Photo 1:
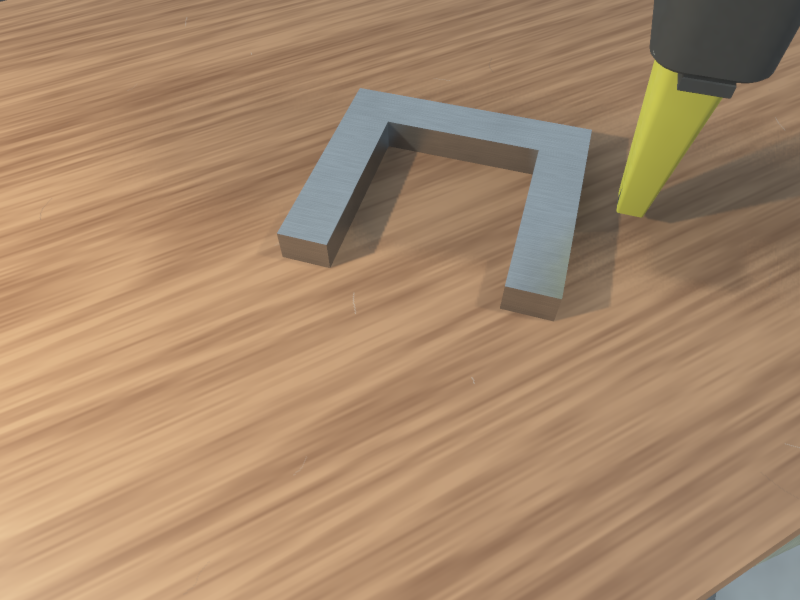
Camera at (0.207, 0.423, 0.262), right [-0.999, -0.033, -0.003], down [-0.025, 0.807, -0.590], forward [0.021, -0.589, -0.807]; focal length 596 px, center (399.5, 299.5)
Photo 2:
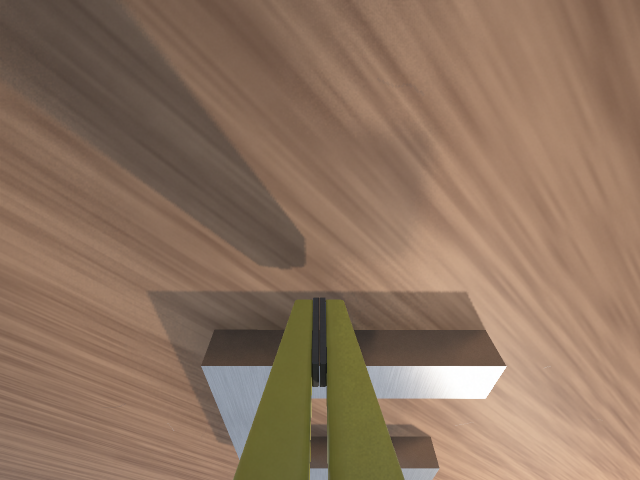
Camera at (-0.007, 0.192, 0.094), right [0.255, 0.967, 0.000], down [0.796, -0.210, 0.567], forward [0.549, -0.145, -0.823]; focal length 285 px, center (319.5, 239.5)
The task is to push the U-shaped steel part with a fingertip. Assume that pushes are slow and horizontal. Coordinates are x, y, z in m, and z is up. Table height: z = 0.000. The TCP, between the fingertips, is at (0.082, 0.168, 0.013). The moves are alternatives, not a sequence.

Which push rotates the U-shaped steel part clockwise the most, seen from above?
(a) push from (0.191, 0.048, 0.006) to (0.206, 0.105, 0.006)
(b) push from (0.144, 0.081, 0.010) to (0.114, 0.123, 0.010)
(b)

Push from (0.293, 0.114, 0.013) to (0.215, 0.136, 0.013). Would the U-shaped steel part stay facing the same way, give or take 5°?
Yes

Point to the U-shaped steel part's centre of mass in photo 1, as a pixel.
(450, 174)

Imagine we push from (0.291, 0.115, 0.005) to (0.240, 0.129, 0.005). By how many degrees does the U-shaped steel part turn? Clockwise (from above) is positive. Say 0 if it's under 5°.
0

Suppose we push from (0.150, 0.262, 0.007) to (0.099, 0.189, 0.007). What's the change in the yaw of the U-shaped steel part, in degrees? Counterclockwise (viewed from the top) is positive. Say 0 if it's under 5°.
28

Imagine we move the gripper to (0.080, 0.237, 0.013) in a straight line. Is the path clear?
Yes.
